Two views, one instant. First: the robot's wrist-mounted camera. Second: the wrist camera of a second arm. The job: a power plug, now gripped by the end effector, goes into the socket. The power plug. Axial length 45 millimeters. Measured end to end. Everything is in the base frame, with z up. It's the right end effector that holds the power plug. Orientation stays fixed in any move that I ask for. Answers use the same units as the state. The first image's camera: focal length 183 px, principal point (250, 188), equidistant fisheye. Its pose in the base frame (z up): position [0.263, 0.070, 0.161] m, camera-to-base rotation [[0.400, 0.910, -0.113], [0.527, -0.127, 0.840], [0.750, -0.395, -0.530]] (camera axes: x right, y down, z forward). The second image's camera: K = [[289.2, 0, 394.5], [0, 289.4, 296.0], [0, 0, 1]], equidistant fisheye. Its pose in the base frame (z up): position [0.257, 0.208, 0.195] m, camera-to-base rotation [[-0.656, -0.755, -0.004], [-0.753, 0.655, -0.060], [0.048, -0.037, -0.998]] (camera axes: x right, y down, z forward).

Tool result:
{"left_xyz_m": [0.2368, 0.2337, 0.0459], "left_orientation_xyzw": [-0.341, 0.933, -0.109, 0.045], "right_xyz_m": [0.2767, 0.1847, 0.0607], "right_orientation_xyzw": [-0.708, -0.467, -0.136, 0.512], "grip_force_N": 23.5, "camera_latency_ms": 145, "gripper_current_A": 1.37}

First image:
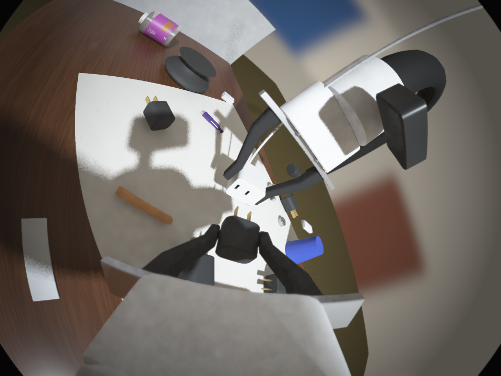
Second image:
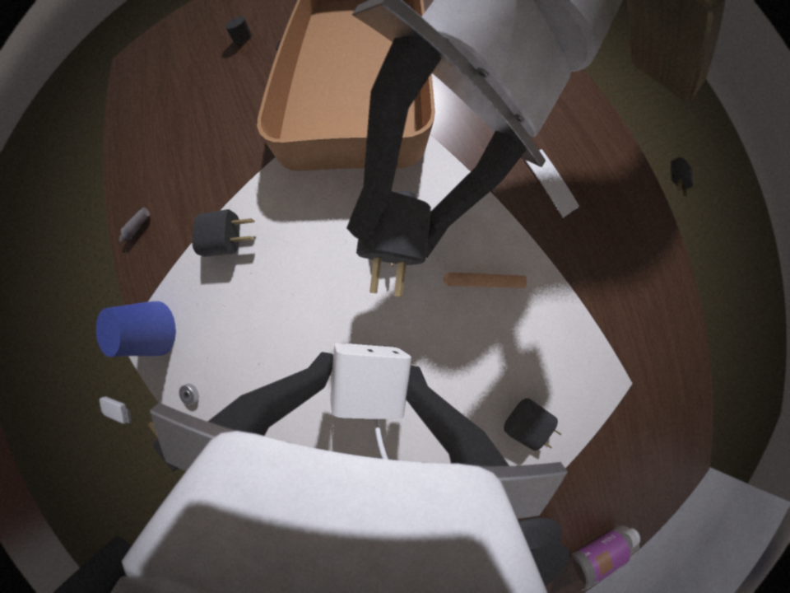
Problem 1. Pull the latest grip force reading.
23.5 N
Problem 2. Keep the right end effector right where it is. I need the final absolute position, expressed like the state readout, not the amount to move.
[0.2767, 0.1847, 0.0607]
